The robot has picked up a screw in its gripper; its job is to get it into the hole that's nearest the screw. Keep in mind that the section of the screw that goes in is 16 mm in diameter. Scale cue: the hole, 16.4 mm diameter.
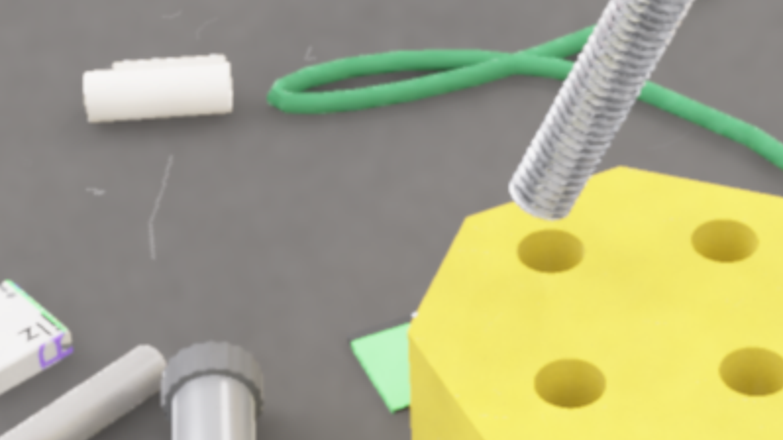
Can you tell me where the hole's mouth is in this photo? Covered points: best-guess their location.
(550, 251)
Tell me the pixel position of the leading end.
(539, 199)
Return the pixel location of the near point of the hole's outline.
(550, 273)
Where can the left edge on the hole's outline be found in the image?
(516, 250)
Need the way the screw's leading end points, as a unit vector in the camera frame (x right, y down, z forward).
[-0.41, 0.73, 0.55]
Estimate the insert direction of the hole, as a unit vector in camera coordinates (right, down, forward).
[-0.01, 0.78, 0.62]
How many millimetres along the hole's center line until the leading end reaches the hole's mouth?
15 mm
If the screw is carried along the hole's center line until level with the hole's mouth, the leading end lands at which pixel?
(539, 247)
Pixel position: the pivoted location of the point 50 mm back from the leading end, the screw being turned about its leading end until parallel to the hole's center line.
(539, 23)
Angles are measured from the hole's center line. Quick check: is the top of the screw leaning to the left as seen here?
No.
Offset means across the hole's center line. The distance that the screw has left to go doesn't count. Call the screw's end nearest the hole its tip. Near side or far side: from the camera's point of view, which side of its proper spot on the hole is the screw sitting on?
Far side
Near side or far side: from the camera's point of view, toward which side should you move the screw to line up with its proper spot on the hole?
Near side
